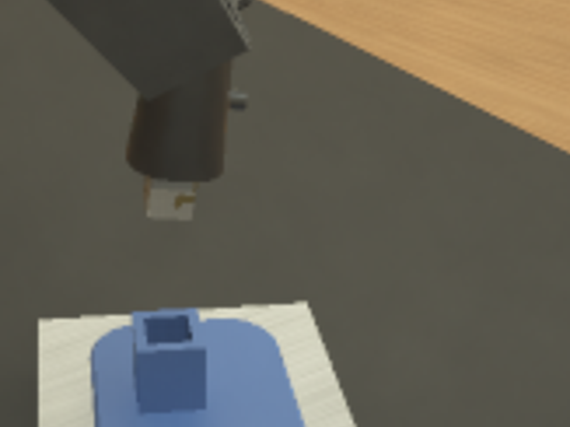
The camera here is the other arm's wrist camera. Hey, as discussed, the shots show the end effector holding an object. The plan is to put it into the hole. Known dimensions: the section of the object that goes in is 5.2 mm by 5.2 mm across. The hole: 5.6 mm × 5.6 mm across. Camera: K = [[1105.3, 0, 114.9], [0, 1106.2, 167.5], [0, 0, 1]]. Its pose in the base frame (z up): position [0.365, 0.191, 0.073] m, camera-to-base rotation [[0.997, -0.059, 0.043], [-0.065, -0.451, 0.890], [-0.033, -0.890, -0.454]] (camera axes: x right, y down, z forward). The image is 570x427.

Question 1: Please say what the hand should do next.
Swing the object's rear end 9 degrees to the left, pivoting on its bottom. Then slide it straight in.
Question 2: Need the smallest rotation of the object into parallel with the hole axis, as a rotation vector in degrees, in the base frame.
[-1, -8, 0]
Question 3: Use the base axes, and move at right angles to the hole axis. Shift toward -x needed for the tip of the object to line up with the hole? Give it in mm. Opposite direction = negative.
0.0
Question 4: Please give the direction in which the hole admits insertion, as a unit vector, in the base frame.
[0.00, 0.00, -1.00]
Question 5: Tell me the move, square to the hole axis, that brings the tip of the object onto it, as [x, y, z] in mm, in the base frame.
[0.0, 0.0, 0.0]
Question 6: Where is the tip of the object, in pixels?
[166, 208]
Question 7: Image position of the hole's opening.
[167, 329]
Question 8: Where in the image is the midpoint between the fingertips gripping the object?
[203, 42]
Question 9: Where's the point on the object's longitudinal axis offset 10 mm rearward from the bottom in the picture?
[178, 131]
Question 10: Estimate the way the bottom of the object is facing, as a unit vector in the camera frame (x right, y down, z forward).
[-0.11, 0.88, 0.46]
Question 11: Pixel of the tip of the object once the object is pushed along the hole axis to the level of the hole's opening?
[168, 329]
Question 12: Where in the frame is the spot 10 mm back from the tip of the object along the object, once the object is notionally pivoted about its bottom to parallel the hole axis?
[165, 130]
